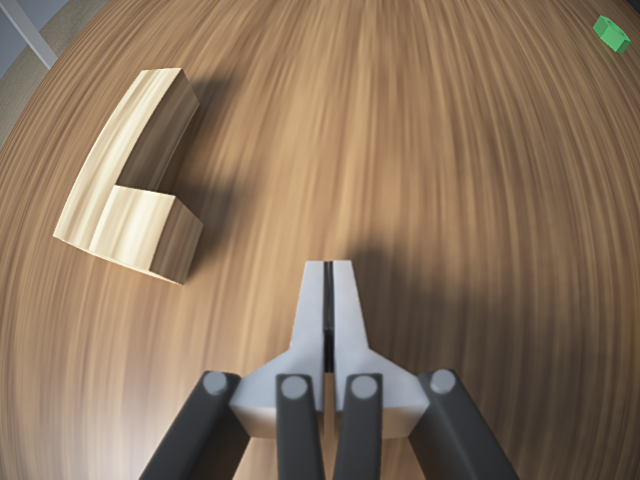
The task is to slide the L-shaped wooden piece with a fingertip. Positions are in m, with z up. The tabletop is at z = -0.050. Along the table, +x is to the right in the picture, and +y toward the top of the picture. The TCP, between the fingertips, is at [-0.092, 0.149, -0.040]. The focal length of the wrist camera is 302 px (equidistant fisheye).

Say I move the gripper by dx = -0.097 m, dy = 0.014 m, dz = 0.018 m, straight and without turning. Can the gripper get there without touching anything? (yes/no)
no
